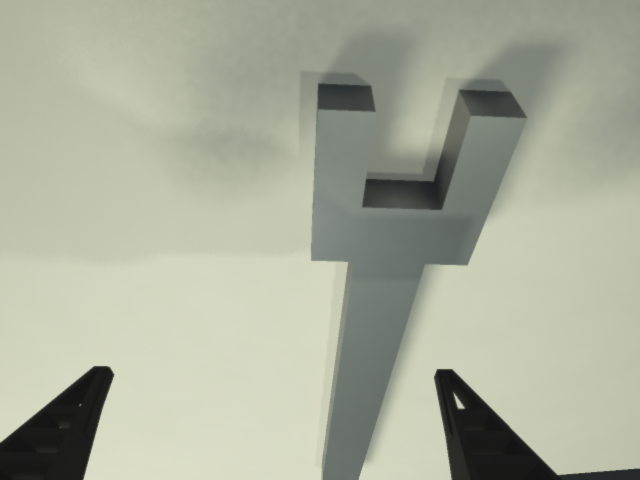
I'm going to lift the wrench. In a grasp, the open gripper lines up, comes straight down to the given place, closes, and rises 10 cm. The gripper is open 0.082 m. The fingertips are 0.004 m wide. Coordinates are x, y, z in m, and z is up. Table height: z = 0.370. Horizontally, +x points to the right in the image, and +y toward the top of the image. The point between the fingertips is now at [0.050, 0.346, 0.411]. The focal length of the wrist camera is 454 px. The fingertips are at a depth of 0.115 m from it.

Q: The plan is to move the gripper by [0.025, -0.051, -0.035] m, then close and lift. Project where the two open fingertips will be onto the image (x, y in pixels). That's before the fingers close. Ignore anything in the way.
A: [249, 356] and [461, 358]

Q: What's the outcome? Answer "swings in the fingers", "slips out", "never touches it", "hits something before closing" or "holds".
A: holds
